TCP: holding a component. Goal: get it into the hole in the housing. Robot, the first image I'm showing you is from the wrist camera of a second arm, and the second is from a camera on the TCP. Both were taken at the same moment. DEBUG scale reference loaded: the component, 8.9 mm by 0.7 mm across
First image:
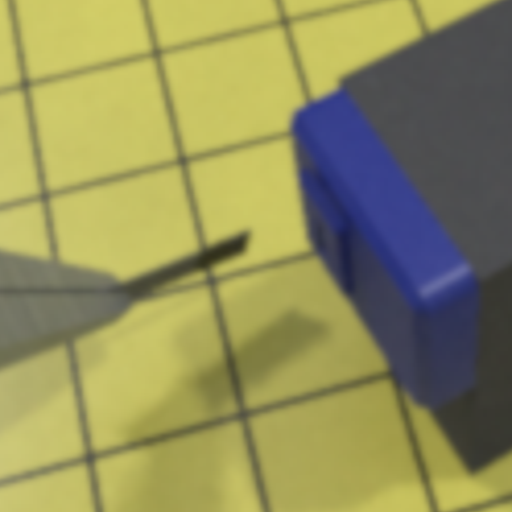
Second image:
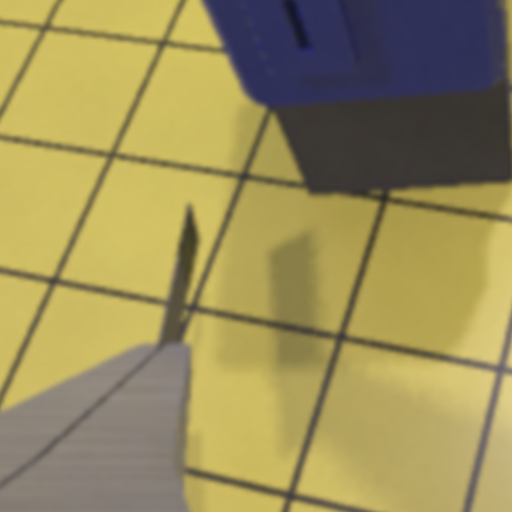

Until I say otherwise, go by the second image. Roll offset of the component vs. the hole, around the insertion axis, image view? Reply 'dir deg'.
cw 8

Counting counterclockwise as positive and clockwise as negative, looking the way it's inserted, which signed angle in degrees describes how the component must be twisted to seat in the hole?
8°

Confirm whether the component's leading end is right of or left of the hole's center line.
left

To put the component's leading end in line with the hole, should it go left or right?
right
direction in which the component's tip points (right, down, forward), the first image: [0.86, -0.33, 0.40]

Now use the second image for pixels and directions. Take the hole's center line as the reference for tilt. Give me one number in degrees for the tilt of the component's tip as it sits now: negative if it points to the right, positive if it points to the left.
-4°

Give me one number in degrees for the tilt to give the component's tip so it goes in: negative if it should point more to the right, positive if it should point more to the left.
+4°
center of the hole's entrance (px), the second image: (297, 26)
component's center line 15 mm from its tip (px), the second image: (177, 298)
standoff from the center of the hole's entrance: 2.9 mm

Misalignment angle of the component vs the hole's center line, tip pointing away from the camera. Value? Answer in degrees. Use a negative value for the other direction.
9

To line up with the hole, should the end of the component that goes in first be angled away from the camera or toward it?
toward
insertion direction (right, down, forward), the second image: [0.01, -0.89, 0.46]
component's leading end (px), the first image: (248, 241)
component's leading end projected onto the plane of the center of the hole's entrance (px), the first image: (262, 233)

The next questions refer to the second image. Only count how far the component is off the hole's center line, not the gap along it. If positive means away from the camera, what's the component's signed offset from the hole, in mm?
+46.3 mm

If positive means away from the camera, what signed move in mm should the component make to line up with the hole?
-46.3 mm
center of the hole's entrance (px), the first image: (319, 237)
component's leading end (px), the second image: (194, 222)
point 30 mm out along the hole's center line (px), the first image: (129, 338)
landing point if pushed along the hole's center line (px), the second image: (195, 206)
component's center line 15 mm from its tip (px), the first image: (169, 273)
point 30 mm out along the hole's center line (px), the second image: (281, 239)
